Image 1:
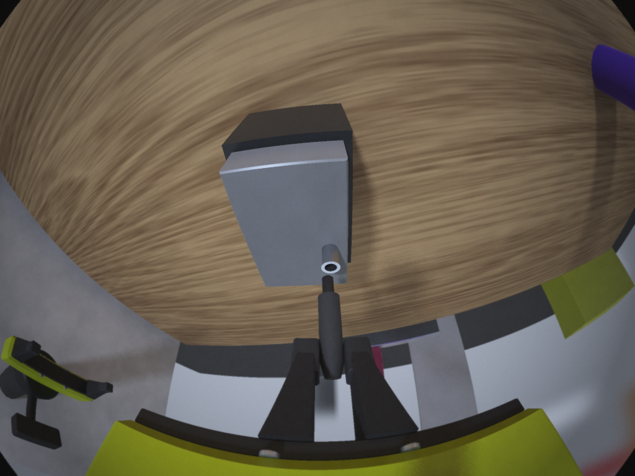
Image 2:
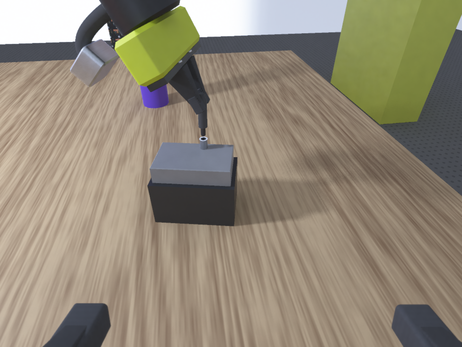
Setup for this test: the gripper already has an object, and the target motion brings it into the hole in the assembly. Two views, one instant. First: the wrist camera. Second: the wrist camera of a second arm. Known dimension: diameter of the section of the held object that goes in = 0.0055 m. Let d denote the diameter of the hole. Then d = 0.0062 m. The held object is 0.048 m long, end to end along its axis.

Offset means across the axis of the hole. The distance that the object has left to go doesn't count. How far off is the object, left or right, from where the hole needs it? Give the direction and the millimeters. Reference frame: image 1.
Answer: 1.8 mm left
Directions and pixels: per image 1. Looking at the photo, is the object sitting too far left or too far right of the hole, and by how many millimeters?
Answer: Too far left, 1.8 mm
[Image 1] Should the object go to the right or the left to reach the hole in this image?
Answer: The right
